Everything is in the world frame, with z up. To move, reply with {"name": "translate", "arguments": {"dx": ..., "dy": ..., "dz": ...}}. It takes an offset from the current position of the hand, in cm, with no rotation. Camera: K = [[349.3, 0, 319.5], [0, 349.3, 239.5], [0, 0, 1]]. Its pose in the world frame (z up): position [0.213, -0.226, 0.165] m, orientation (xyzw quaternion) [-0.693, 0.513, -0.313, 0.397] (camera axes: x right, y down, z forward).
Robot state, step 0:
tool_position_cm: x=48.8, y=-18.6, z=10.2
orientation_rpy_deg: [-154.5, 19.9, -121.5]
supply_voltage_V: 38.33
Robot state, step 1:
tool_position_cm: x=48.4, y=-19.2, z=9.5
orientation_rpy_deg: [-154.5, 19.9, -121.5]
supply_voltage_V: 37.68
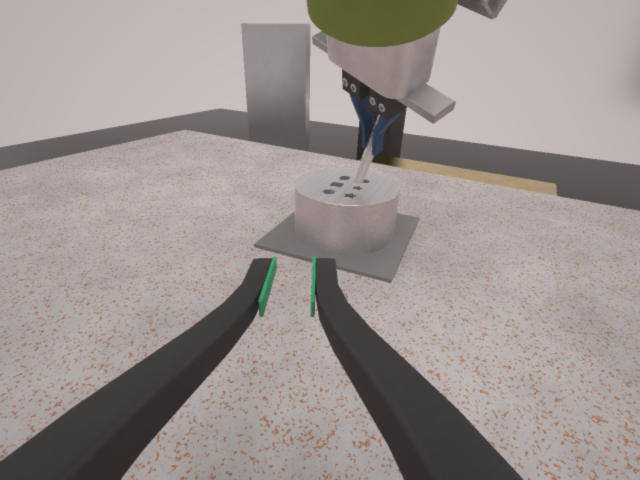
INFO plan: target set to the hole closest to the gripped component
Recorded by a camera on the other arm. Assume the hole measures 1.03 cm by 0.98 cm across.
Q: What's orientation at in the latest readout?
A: [-154.5, 19.9, -121.5]
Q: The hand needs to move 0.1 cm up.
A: {"name": "translate", "arguments": {"dx": 0.0, "dy": 0.0, "dz": 0.1}}
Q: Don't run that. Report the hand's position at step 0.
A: x=48.8, y=-18.6, z=10.2
